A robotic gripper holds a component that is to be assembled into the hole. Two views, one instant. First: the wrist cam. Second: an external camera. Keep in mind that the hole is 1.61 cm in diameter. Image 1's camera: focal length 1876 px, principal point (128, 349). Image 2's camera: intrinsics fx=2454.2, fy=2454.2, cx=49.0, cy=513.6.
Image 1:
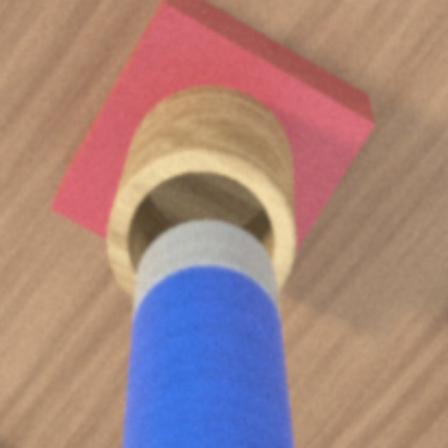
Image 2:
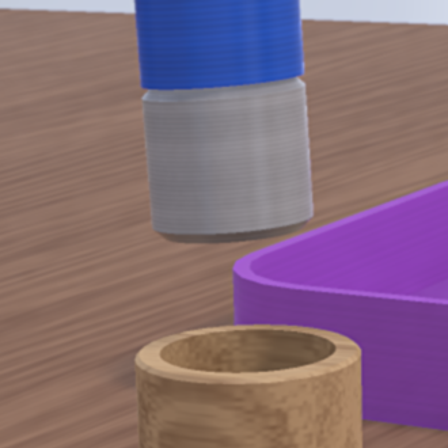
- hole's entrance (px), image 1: (200, 243)
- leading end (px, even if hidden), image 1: (206, 283)
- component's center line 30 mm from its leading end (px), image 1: (207, 408)
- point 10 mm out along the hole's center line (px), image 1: (197, 271)
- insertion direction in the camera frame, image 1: [0.07, -0.35, 0.93]
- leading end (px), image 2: (233, 232)
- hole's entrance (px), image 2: (247, 350)
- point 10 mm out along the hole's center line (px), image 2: (244, 242)
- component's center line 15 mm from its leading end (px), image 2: (221, 63)
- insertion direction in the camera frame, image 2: [0.05, 0.95, 0.31]
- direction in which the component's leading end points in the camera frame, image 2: [0.09, 0.96, 0.25]
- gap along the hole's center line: 10.8 mm
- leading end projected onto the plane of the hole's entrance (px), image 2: (236, 348)
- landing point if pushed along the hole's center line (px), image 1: (209, 251)
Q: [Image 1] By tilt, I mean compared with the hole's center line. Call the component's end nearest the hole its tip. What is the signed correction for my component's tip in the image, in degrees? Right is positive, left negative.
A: 3°
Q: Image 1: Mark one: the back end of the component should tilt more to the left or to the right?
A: left
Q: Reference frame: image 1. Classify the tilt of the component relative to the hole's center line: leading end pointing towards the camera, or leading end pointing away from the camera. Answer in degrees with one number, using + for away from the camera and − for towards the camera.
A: -3
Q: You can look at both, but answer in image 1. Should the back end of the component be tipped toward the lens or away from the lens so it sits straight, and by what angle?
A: Toward the lens, 3°
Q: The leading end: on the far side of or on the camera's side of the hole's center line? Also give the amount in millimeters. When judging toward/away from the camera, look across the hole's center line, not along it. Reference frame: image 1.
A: far side, 0.9 mm
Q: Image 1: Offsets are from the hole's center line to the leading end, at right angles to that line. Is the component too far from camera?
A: Yes
